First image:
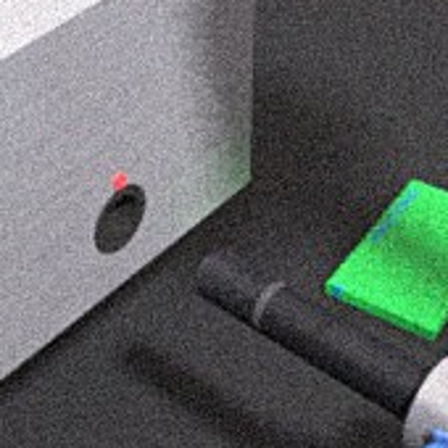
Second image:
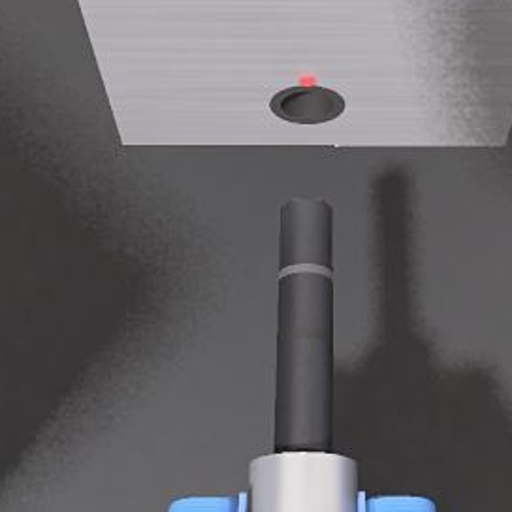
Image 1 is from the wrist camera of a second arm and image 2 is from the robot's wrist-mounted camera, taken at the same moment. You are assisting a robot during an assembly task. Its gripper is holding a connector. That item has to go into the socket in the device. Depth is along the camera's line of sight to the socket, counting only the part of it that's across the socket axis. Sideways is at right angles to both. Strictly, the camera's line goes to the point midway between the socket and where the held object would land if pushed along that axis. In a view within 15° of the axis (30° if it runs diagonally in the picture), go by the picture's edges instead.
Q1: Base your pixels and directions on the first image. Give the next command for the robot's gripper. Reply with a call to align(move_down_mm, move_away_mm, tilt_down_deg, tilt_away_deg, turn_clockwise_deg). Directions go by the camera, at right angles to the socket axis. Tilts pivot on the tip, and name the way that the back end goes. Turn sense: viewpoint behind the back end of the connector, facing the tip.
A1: align(0.0, 0.0, 0, 0, 0)
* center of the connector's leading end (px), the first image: (207, 270)
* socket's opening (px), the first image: (120, 219)
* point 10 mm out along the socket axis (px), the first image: (180, 255)
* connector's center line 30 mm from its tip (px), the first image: (431, 403)
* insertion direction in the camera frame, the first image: [-0.69, -0.32, 0.65]
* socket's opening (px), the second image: (307, 105)
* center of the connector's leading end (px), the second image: (306, 203)
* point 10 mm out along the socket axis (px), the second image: (306, 174)
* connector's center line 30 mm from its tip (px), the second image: (303, 465)
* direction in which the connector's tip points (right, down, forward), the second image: [-0.01, -0.81, 0.59]
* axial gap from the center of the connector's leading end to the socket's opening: 14 mm
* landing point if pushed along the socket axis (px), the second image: (307, 105)
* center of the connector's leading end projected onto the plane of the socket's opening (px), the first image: (120, 219)
